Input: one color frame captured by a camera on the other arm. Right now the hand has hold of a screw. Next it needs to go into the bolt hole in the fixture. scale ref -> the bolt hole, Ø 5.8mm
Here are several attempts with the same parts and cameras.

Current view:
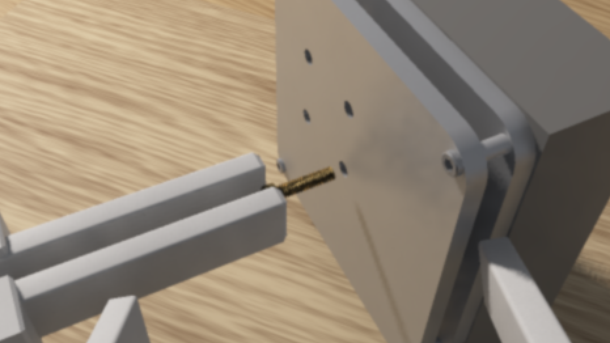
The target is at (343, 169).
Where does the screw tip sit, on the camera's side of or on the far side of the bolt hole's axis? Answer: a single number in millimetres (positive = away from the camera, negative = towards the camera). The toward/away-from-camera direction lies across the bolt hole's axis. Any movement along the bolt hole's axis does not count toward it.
0.0
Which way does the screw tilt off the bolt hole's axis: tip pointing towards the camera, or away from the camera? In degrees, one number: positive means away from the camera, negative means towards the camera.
0

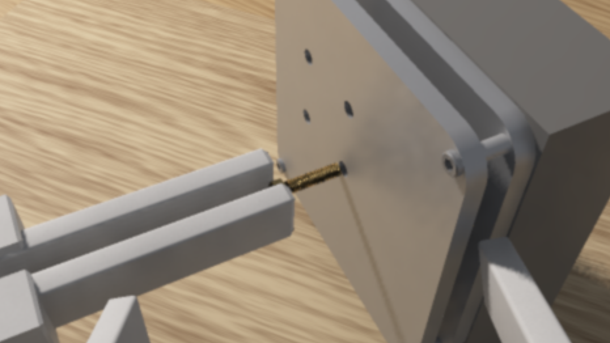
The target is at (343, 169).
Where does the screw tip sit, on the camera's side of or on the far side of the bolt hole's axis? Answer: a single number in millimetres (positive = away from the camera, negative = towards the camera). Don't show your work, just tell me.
+4.1
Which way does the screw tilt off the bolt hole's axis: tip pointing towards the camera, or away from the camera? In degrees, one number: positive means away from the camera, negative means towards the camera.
0

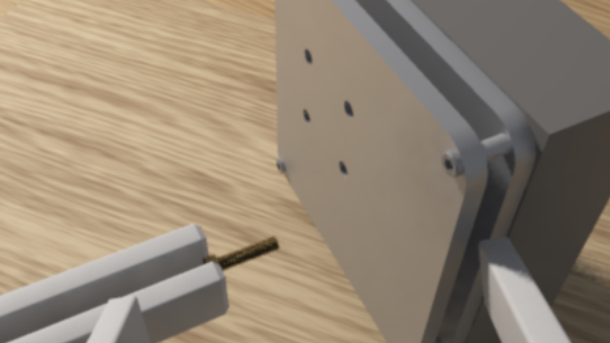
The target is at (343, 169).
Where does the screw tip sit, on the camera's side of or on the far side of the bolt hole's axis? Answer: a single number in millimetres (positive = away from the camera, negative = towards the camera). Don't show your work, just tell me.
+7.0
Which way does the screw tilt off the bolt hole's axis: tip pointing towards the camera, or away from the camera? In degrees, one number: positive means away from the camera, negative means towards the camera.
0

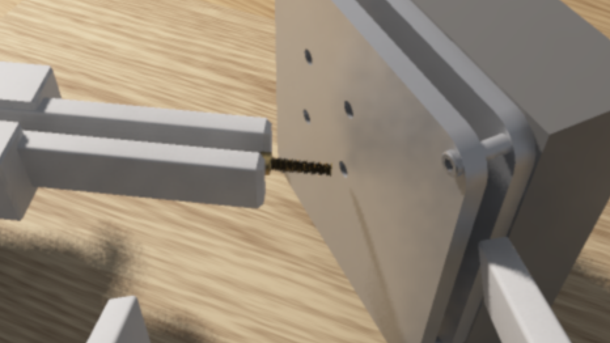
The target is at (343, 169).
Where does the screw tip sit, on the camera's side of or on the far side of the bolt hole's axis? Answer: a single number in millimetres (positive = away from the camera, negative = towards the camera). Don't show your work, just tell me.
-0.5
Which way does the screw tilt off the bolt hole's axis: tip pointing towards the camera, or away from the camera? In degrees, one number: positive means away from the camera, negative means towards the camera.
-21

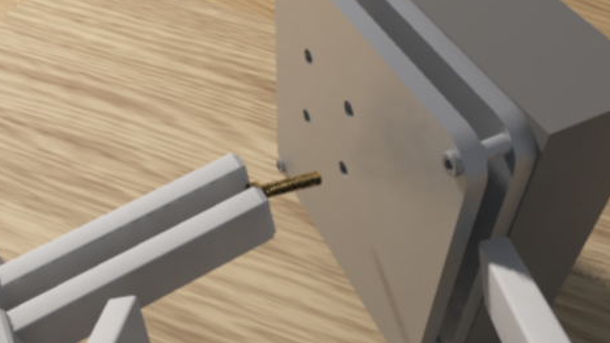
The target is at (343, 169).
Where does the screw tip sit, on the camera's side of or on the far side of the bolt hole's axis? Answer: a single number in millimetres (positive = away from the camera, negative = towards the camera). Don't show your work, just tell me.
+0.1

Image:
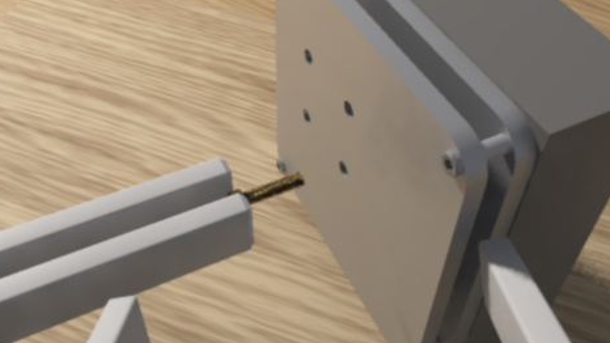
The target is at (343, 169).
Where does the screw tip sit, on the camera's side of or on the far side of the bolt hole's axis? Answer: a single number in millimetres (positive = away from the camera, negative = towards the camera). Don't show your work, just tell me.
-2.3
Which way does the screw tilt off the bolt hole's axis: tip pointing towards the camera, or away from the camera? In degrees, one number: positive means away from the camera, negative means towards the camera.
0

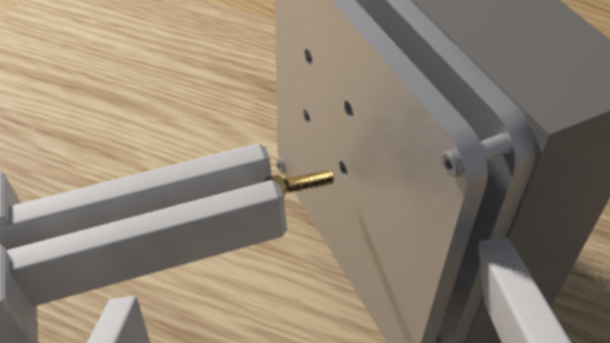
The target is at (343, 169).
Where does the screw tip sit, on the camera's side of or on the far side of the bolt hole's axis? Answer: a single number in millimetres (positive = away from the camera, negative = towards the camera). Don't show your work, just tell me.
+1.4
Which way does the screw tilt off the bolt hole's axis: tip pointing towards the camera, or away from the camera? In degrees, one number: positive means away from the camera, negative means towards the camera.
+18

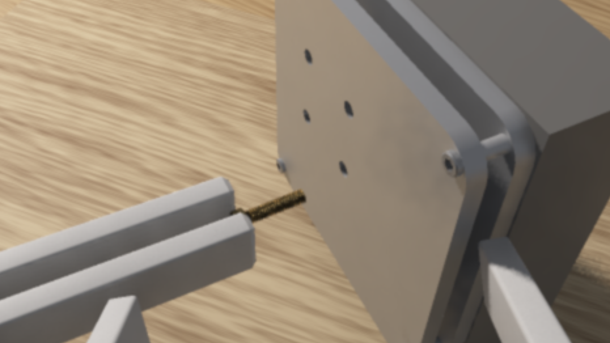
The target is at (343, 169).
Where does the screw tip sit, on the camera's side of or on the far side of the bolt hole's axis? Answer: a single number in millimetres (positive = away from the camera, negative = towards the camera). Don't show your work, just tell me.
-0.8
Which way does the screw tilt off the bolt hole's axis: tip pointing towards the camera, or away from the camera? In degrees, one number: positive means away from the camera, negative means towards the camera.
-2
